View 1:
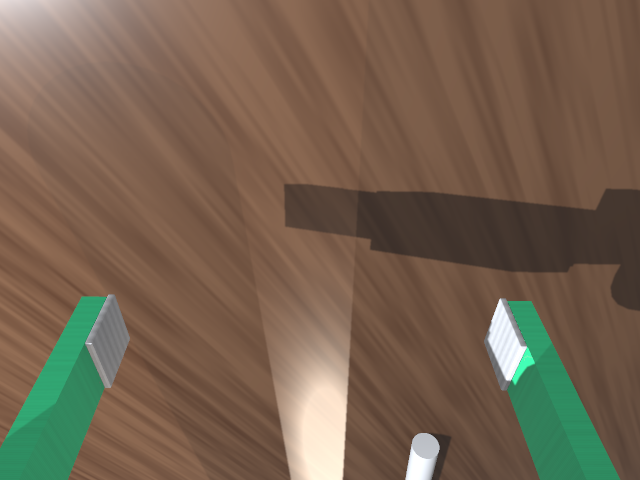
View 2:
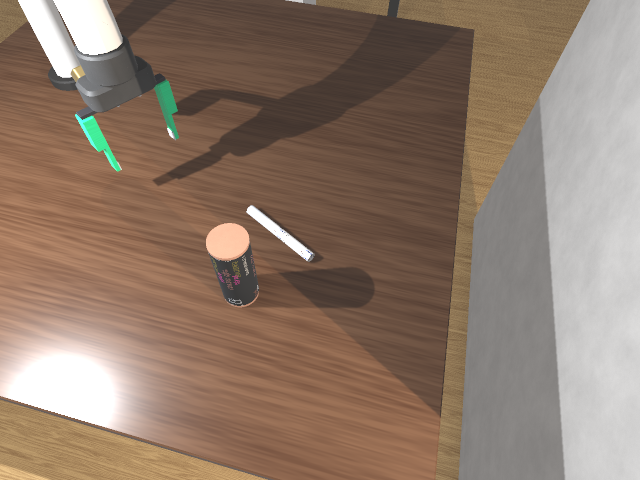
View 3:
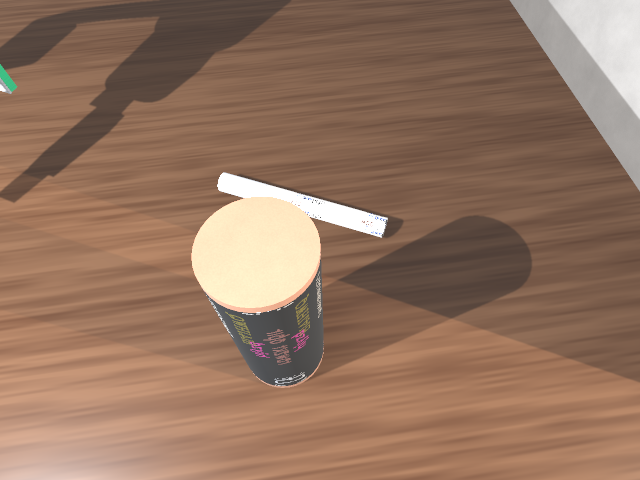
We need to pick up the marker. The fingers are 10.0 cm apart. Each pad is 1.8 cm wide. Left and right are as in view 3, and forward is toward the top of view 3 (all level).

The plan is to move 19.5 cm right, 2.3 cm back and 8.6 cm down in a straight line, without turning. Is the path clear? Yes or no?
No
